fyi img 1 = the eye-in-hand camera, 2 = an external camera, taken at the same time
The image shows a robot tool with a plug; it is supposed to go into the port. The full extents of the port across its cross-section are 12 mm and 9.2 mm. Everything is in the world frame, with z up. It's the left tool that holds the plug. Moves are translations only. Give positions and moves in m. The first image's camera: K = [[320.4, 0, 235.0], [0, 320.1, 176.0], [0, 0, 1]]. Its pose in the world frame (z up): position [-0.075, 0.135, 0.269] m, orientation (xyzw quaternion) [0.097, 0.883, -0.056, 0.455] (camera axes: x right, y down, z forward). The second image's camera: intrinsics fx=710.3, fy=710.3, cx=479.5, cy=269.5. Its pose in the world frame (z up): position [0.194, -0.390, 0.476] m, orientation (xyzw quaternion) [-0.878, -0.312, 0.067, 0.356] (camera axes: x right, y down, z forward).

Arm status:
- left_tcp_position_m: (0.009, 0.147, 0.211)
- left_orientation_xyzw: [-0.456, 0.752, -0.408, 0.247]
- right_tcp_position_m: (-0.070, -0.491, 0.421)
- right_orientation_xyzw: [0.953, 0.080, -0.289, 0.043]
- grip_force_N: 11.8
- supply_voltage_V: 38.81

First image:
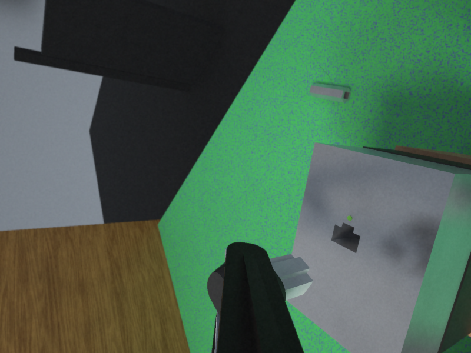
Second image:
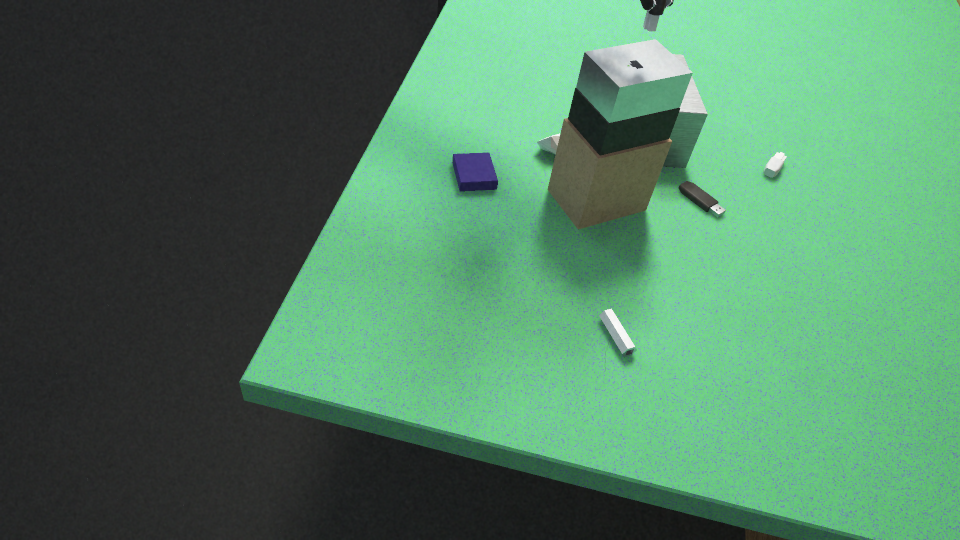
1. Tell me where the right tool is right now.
(-0.070, -0.491, 0.421)

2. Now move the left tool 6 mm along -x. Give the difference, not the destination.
(-0.006, 0.000, 0.000)

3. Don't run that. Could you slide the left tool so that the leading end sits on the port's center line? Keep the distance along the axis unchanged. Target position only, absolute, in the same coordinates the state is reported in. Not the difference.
(0.010, 0.138, 0.211)
